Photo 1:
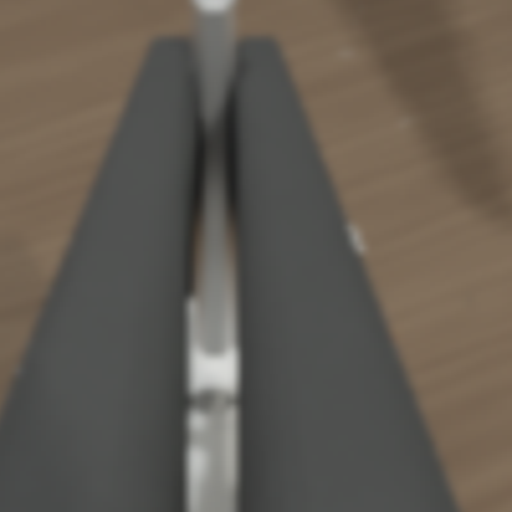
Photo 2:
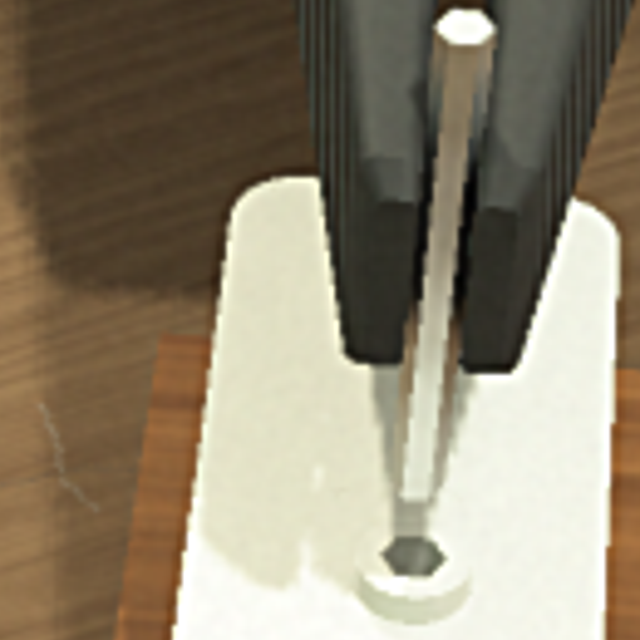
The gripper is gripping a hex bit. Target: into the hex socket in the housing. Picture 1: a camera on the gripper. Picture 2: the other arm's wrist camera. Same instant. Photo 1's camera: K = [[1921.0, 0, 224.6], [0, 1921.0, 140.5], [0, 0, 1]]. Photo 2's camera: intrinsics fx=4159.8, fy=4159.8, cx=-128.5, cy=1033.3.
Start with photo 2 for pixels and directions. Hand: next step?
It's lined up and straight, so slide it straight in.
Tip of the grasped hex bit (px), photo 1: x=215, y=348
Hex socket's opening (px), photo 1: x=211, y=401
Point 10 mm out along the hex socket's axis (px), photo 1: x=210, y=305
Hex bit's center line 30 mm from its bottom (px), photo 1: x=214, y=24
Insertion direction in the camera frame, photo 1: [0.00, 0.84, 0.55]
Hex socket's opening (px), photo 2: x=413, y=557
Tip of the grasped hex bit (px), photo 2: x=416, y=486
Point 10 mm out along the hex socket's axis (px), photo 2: x=428, y=429
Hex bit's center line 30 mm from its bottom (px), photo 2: x=461, y=62
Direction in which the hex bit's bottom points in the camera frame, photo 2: [0.02, 0.65, 0.76]
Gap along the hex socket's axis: 0.56 cm
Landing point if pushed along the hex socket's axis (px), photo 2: x=408, y=556
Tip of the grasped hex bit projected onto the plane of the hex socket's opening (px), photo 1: x=215, y=401
